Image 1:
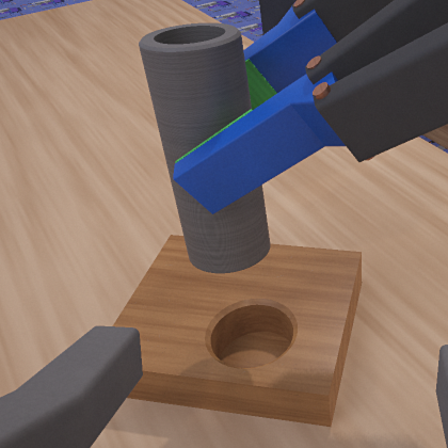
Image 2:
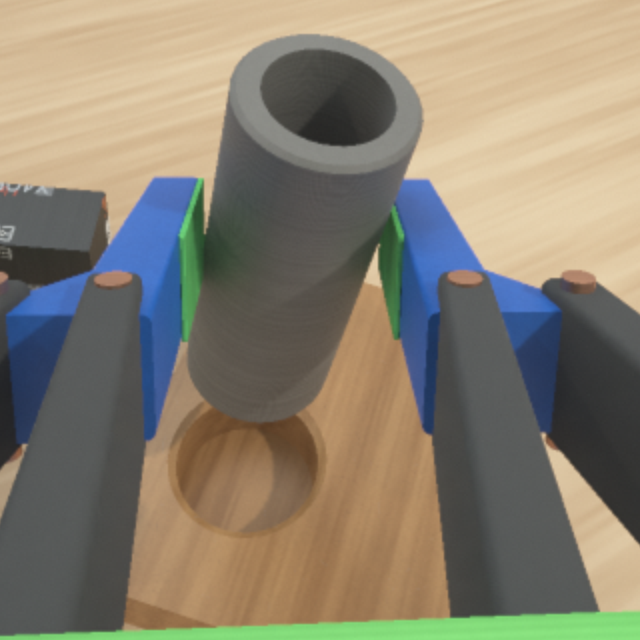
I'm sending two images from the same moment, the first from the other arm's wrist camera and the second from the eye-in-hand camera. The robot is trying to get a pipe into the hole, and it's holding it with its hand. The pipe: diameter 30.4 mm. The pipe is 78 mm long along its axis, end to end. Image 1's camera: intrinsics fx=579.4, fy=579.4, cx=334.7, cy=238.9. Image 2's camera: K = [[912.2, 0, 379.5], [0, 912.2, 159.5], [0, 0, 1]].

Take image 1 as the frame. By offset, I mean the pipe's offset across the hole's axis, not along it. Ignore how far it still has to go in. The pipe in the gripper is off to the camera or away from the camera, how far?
Away from the camera, 1.3 mm.
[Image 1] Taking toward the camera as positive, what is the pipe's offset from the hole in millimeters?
-1.3 mm
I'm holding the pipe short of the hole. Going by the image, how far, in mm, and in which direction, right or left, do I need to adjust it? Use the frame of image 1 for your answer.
2.0 mm, right
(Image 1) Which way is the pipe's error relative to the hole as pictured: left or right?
Left
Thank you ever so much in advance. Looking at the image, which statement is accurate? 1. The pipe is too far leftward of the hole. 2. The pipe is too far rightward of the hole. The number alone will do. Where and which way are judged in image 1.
1
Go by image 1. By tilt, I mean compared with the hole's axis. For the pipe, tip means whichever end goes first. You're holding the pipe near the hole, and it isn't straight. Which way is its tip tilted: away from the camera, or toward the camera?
toward
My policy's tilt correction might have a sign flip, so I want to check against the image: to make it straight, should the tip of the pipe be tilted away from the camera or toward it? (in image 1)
The tip should be tilted away from the camera.
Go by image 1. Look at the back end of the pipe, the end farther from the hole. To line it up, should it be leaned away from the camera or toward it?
Toward it
